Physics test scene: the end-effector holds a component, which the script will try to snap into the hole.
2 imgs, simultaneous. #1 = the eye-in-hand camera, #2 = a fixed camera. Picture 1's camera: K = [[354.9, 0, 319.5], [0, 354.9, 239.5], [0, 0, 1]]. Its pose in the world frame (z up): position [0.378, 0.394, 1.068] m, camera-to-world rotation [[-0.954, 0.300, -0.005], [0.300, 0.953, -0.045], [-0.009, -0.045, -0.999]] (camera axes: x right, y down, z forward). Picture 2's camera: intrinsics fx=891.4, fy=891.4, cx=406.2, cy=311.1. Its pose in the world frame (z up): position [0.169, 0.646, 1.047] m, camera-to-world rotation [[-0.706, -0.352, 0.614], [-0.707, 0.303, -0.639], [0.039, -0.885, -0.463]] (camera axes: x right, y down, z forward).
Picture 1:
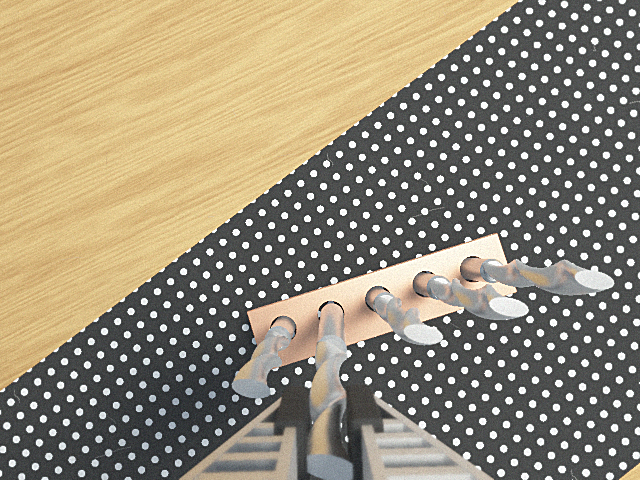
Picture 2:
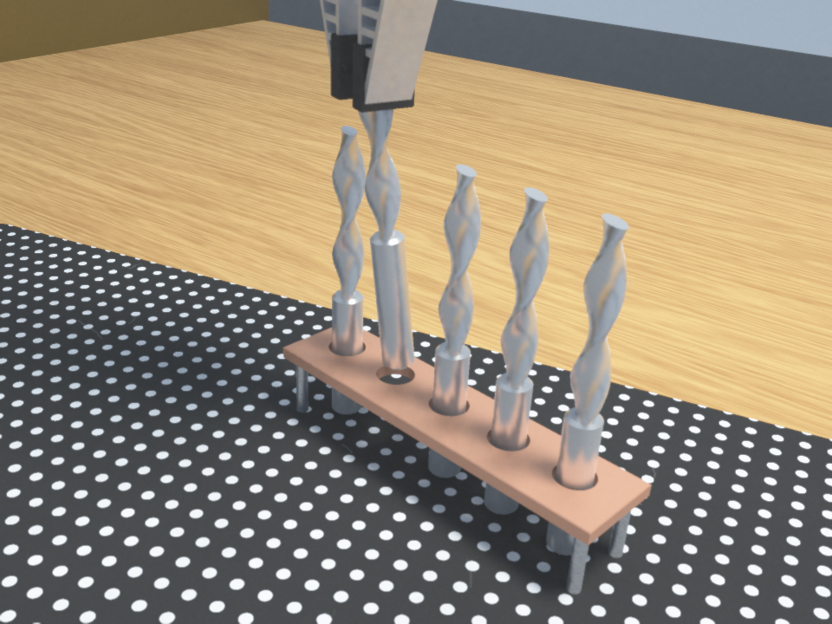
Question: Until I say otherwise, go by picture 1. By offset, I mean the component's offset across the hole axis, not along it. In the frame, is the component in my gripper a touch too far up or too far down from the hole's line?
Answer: up

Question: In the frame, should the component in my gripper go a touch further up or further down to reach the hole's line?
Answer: down

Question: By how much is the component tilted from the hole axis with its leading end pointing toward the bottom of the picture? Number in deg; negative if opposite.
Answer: -6.4

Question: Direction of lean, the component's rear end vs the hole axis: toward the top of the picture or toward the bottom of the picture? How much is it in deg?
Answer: down, 6.4°

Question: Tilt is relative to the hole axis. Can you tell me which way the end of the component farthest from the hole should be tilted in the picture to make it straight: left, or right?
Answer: Right
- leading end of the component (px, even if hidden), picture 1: (331, 314)
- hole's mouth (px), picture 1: (330, 314)
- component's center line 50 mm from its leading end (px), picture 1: (331, 345)
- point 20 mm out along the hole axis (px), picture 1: (331, 320)
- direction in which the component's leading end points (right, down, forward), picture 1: [0.04, -0.07, 1.00]
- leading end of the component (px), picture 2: (398, 362)
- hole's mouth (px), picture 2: (395, 374)
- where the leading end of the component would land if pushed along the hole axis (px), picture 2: (398, 374)
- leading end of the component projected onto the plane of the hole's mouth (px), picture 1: (331, 312)
